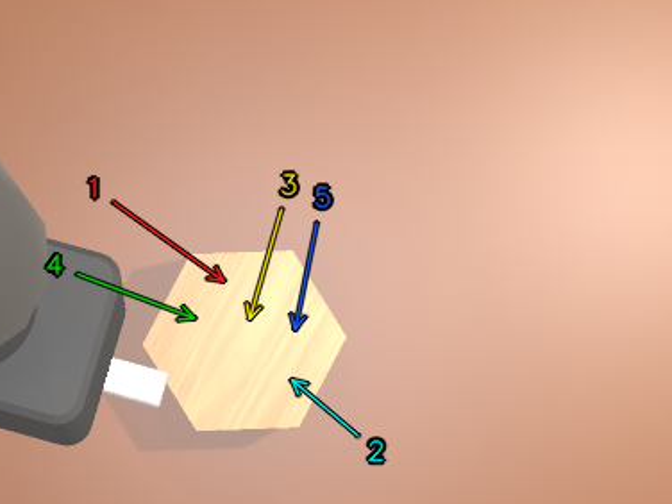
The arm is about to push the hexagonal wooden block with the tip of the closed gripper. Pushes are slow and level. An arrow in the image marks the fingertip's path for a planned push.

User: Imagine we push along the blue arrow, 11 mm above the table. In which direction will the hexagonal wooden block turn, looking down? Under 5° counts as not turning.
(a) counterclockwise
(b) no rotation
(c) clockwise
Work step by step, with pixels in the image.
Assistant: The push goes from (316, 222) to (295, 329).
In the image, it goes mostly down.
The center of mass is at (245, 339).
The push's line passes right of the center of mass.
Pushing down, right of the center of mass, turns it clockwise.
Answer: c
